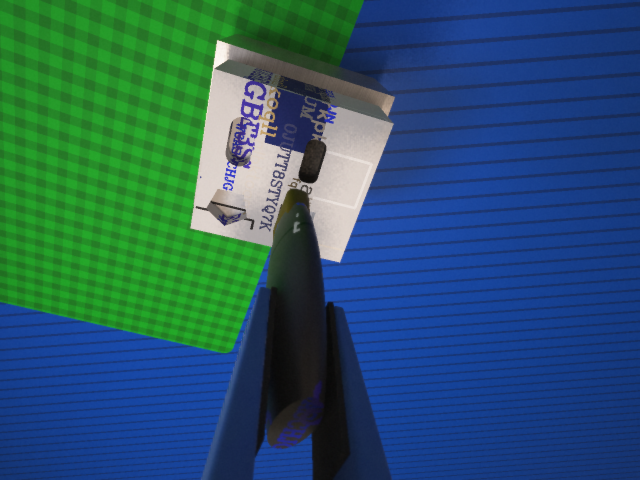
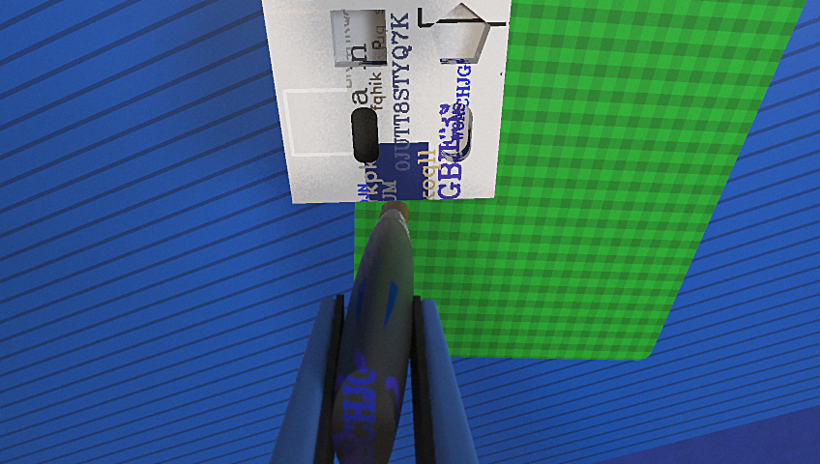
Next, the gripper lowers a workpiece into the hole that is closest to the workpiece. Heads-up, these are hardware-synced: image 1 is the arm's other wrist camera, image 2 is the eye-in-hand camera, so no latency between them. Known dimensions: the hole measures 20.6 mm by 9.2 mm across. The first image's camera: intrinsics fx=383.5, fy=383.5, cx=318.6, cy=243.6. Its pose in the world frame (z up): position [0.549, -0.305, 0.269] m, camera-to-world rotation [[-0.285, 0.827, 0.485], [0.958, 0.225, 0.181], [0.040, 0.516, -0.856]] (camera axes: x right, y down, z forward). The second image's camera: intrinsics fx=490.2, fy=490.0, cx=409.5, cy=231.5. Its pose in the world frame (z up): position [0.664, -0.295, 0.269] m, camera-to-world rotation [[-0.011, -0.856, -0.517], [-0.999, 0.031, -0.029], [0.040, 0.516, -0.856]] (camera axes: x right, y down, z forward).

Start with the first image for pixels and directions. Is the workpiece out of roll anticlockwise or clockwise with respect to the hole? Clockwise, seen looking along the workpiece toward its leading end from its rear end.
clockwise

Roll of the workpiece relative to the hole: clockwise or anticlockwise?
clockwise

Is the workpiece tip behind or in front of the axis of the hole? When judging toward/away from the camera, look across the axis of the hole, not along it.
in front

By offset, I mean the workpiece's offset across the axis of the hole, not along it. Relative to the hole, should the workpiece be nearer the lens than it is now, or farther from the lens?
Farther

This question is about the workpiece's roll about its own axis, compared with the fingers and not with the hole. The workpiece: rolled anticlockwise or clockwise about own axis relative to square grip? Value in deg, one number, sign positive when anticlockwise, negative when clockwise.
0

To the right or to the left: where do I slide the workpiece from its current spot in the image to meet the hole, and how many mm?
To the right, 8.2 mm

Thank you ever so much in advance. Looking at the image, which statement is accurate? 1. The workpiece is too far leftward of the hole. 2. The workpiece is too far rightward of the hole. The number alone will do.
1

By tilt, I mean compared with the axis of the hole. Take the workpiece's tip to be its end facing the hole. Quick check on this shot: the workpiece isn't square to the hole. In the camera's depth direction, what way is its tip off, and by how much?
Toward the camera, 9°

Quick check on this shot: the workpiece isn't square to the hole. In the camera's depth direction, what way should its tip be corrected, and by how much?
Away from the camera, 9°
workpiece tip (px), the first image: [290, 212]
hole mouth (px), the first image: [312, 162]
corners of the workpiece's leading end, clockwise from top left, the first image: [289, 186], [309, 192], [291, 236], [272, 231]
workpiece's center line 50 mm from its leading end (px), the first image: [293, 354]
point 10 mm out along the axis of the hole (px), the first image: [312, 169]
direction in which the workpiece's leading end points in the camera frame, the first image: [-0.07, -0.64, 0.76]
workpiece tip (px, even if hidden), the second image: [394, 233]
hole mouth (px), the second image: [365, 136]
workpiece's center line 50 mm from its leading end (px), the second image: [374, 359]
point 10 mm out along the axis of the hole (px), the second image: [364, 146]
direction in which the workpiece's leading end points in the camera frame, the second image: [0.03, -0.39, 0.92]
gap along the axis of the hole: 62.2 mm
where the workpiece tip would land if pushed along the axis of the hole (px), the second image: [392, 143]
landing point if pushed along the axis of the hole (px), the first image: [293, 149]

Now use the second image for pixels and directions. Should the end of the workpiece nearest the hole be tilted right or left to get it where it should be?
left

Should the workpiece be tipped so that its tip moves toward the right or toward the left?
Its tip should move toward the left.
